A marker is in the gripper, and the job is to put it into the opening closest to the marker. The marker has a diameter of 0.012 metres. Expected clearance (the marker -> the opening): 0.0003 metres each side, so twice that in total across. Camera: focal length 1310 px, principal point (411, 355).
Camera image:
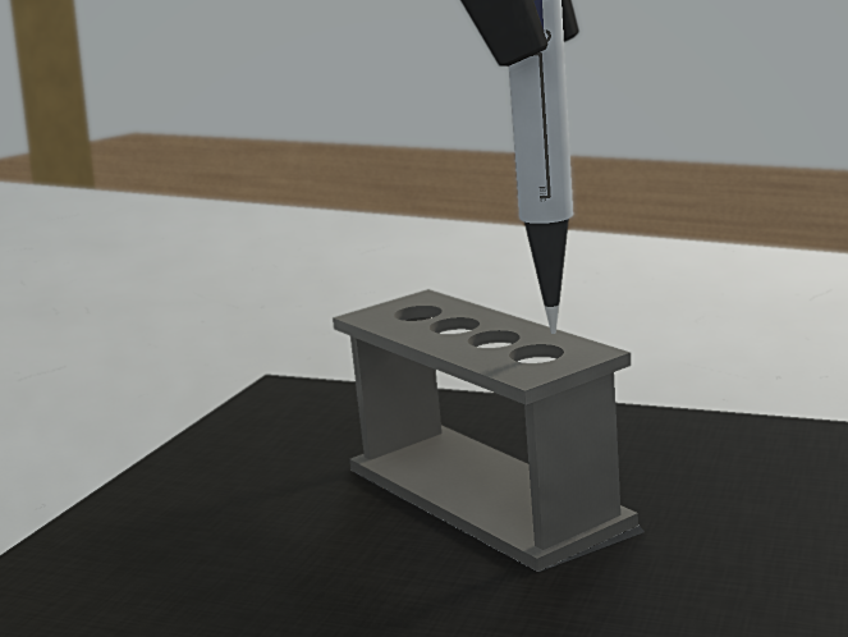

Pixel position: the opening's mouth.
(536, 353)
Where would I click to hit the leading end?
(553, 332)
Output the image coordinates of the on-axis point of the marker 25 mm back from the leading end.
(546, 227)
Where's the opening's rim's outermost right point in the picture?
(563, 351)
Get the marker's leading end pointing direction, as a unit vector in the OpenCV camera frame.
[0.10, 0.94, 0.33]
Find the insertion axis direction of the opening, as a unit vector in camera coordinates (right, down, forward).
[0.10, 0.94, 0.33]
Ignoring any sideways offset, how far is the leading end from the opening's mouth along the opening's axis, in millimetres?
4 mm
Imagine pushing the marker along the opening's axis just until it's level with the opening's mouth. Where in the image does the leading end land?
(554, 349)
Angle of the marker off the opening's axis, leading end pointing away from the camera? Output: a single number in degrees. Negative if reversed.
0.0
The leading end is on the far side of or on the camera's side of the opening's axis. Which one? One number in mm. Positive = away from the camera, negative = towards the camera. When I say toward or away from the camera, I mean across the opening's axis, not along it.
2
